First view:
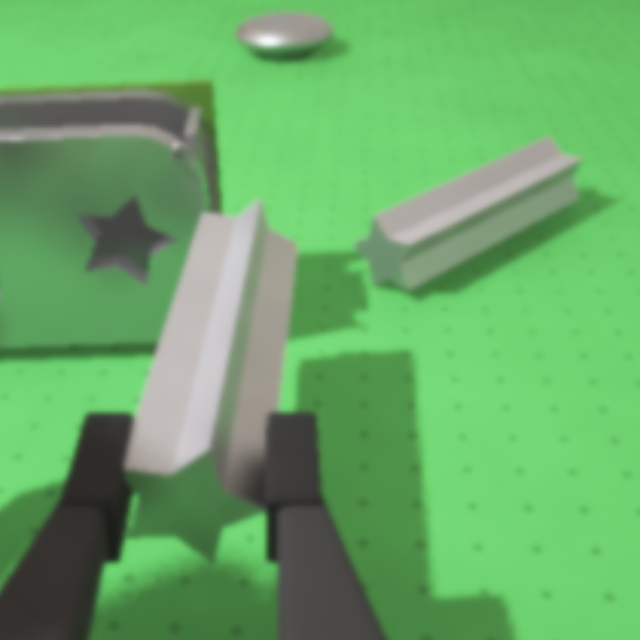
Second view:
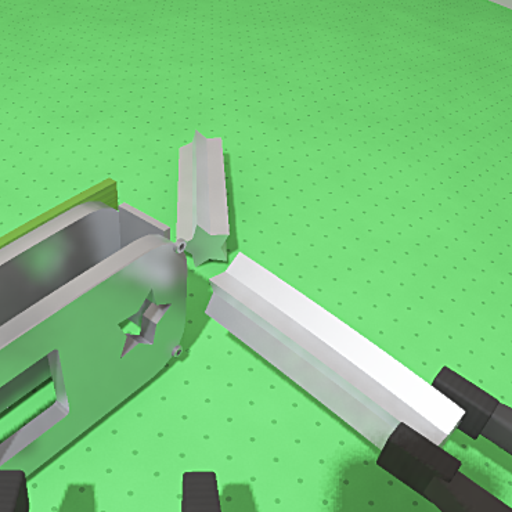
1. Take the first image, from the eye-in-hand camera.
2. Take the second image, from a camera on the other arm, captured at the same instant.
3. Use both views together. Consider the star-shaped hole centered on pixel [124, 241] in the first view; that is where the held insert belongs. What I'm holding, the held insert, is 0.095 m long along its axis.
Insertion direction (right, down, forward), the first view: [0.00, -0.45, 0.89]

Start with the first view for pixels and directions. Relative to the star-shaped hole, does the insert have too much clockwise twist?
Yes.
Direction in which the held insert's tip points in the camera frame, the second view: [-0.66, -0.57, 0.49]
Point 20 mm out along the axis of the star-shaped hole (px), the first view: [112, 278]

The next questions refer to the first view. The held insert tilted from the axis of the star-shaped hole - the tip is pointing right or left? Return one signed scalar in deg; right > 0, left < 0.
4

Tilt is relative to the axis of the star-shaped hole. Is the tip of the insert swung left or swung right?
It's swung right.

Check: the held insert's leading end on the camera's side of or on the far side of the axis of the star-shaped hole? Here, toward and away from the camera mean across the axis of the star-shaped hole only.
Camera's side
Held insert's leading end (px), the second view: [227, 283]
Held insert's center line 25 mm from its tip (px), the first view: [234, 291]
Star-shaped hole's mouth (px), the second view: [143, 324]
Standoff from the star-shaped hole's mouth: 10 mm
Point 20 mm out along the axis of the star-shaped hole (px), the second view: [185, 353]

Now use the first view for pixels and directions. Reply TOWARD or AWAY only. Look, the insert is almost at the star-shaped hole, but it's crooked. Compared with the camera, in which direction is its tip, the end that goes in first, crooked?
TOWARD

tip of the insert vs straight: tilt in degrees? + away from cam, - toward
-2°
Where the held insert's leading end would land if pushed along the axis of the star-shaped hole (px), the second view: [206, 271]
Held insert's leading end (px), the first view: [245, 241]
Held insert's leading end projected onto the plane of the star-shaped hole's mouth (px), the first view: [246, 223]

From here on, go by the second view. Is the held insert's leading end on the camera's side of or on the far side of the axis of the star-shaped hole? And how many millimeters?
18 mm to the far side

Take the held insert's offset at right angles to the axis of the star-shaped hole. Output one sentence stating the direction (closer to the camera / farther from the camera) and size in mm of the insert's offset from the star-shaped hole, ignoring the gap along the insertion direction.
The insert is 18 mm farther from the camera.
